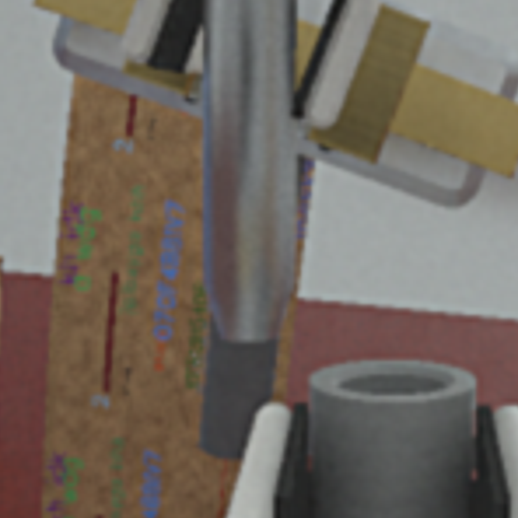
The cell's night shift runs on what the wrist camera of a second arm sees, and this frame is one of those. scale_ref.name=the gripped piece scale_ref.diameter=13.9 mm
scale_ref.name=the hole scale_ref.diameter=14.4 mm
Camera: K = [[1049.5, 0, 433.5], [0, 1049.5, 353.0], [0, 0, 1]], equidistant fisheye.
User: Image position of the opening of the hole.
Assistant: [392, 379]

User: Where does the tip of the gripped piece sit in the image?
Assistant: [250, 336]

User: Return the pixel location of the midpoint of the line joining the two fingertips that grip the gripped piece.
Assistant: [248, 23]

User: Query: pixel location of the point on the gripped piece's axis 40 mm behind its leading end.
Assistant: [249, 68]

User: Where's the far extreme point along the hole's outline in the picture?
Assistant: [388, 366]

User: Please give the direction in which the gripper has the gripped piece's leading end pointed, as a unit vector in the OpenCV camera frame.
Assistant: [-0.02, 0.98, 0.20]

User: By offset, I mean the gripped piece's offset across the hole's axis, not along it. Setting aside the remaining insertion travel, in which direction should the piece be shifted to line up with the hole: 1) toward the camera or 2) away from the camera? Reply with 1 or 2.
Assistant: 1

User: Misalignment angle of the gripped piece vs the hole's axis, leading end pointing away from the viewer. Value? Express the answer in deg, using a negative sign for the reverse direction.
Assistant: -1

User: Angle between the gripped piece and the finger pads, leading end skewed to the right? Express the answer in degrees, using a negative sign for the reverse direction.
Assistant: 20

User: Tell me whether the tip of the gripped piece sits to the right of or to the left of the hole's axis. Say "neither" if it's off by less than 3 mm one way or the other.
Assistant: Left

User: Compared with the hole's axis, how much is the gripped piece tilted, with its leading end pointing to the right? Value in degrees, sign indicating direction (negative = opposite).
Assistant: 0
